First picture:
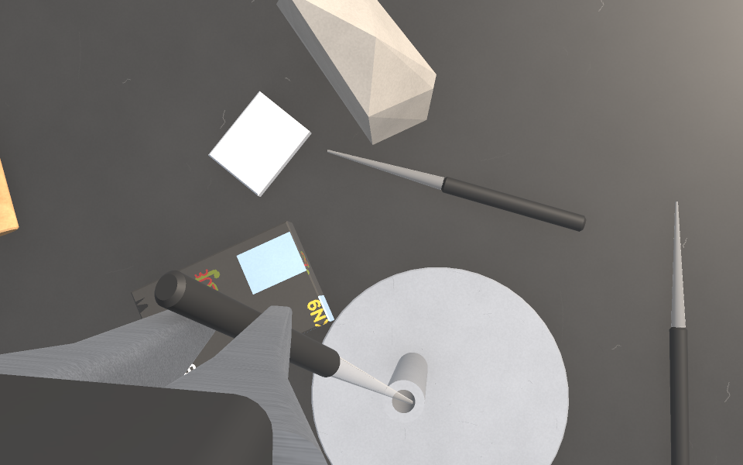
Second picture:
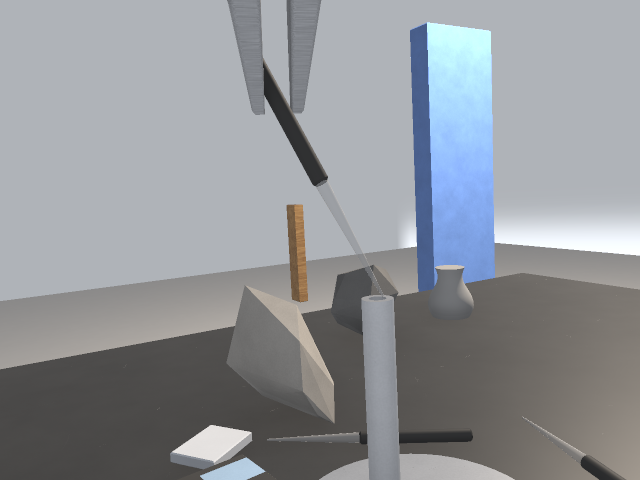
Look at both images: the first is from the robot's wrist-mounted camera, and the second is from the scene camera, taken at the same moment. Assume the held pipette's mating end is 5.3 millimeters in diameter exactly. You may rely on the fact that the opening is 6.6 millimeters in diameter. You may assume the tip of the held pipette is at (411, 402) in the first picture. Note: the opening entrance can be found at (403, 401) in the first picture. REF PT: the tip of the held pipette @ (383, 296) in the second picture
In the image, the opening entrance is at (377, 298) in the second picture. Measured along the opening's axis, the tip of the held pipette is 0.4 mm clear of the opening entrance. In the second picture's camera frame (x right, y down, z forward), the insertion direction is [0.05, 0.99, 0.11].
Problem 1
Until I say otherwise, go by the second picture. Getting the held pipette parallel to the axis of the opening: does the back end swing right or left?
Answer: right
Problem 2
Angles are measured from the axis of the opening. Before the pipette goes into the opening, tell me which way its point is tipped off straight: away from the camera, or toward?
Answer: Toward
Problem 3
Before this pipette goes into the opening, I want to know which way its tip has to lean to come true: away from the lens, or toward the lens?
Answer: Away from the lens
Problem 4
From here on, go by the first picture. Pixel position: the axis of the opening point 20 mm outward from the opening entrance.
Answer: (400, 413)
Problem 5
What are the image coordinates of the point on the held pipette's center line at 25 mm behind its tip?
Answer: (373, 384)
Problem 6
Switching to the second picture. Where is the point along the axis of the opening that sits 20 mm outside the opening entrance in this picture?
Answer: (375, 245)
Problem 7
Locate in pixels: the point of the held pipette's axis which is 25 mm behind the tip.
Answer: (351, 238)
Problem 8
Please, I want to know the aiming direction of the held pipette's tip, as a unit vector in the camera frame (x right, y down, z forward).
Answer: [0.47, 0.88, -0.13]
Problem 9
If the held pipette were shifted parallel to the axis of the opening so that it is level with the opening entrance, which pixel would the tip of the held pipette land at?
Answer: (383, 297)
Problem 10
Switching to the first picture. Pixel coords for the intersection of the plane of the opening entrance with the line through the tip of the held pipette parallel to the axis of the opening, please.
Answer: (411, 402)
